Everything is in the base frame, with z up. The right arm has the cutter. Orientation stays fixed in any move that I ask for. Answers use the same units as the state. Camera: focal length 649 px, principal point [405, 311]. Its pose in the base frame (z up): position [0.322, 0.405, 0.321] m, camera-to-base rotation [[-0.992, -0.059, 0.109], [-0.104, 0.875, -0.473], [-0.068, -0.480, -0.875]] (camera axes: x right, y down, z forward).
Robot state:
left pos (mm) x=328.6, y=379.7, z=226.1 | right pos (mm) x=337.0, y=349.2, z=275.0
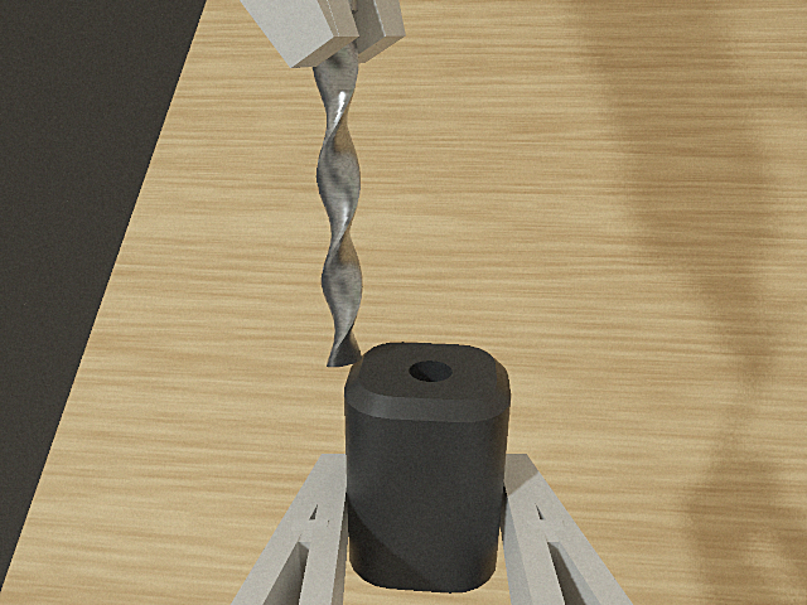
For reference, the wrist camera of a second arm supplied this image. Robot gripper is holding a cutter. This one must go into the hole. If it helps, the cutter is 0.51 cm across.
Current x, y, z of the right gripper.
x=337.0, y=349.2, z=275.0
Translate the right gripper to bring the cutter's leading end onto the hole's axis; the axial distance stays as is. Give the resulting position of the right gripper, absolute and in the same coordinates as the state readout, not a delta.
x=325.7, y=349.7, z=275.4
